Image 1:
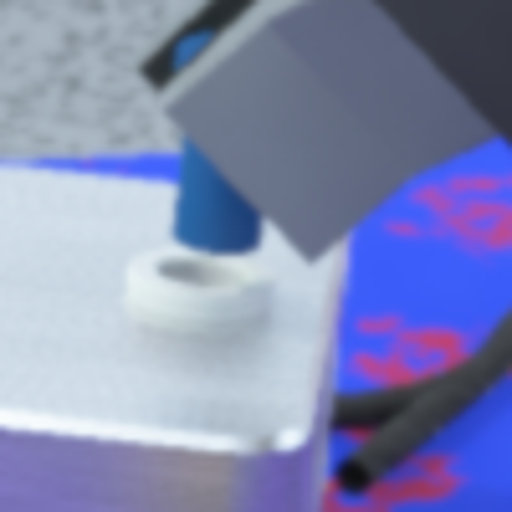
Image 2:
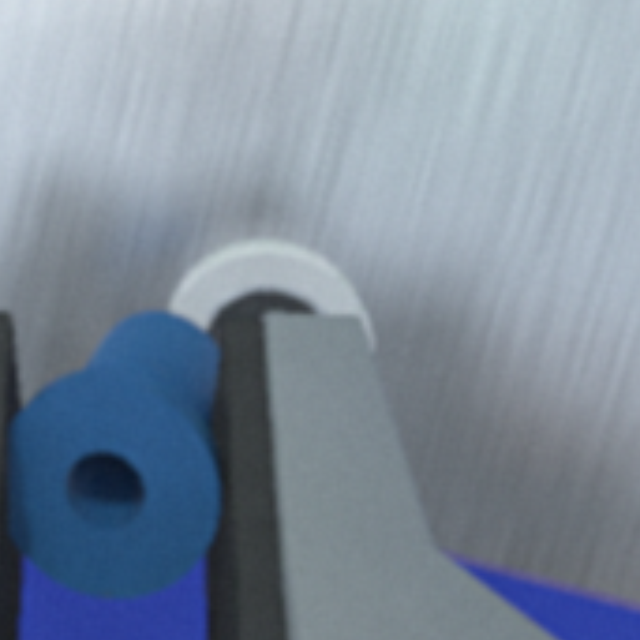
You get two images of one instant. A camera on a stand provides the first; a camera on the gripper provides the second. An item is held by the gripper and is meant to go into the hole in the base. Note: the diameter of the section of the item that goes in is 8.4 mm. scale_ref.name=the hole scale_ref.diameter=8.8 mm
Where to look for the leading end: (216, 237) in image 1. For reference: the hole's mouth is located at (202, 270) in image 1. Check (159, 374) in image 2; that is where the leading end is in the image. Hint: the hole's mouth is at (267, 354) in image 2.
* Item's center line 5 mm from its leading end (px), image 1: (222, 188)
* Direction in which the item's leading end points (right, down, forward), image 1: [-0.12, 0.92, 0.38]
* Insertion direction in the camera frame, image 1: [-0.09, 0.96, 0.28]
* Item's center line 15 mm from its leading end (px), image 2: (116, 465)
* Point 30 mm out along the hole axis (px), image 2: (300, 558)
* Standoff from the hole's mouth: 5.5 mm
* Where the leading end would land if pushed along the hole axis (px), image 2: (162, 349)
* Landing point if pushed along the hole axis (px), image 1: (211, 293)
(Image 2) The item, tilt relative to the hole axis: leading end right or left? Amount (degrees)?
Right, 6 deg
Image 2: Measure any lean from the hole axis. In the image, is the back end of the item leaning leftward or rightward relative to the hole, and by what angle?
Leftward, 6°
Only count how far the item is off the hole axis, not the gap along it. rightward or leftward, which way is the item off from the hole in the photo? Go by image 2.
leftward
